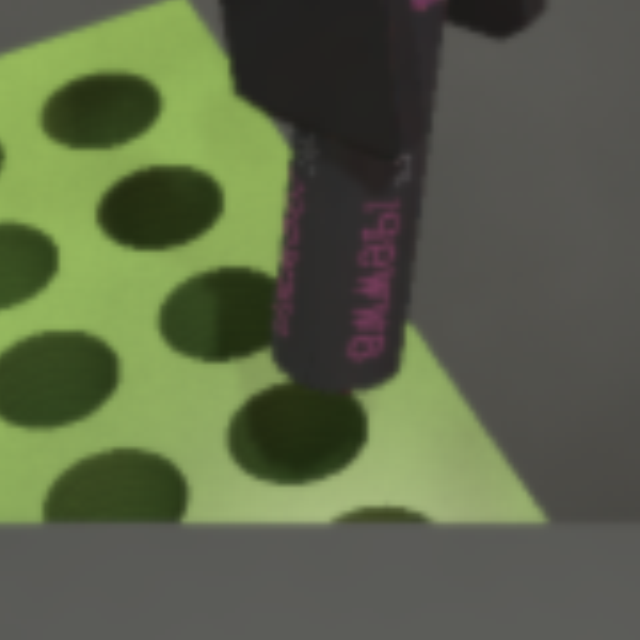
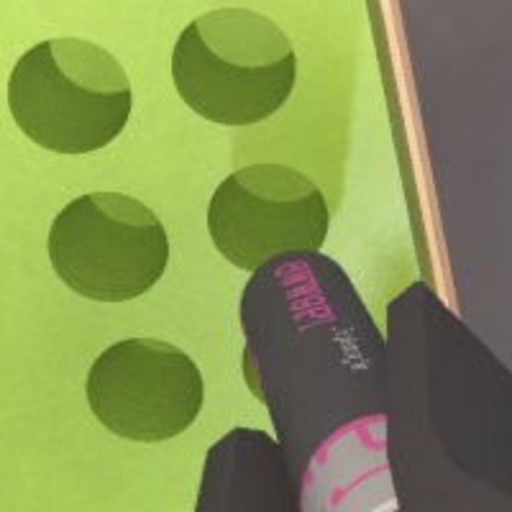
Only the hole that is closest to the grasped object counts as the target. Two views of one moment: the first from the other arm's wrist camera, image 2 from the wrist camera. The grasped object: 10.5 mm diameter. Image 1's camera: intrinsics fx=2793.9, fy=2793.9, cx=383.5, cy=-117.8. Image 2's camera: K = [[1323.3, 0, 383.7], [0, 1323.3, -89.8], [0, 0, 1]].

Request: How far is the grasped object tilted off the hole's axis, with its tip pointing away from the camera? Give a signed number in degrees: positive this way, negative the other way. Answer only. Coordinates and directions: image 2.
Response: +11

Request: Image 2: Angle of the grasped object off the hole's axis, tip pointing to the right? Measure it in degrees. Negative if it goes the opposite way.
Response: -11

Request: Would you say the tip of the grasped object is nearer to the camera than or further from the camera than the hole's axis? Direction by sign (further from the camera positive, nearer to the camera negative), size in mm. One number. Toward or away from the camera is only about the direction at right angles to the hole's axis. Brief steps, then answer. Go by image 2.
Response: Image 2: tip at (296, 305), hole at (268, 219)
Image 1: tip at (335, 359), hole at (297, 431)
Let g be the gap along the axis, d the offset away from image 2's camera, and s the offset to the right in image 2
s ≈ 3.9 mm
In image 2 it looks 6.9 mm out along the axis: 0.45 g + 0.89 d - 0.03 s = 6.9
In image 1 it looks 5.1 mm out along the axis: 0.7 g - 0.71 d - 0.03 s = 5.1
Solving: g = 10.2 mm, d = 2.7 mm
So: +2.7

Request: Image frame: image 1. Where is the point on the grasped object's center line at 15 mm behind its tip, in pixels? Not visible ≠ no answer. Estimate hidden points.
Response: (354, 194)

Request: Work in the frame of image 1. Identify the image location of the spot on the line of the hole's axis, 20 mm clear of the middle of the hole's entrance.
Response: (271, 249)

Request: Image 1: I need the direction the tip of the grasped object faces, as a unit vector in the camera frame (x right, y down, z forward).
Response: [-0.10, 0.91, 0.39]

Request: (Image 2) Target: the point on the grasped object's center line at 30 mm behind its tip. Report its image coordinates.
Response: (367, 466)

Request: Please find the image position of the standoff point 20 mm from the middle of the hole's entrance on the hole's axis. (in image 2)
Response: (247, 330)

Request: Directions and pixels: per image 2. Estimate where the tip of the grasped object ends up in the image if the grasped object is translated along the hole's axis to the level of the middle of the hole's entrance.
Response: (303, 251)

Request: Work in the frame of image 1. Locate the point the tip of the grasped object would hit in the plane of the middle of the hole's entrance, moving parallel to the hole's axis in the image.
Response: (347, 450)
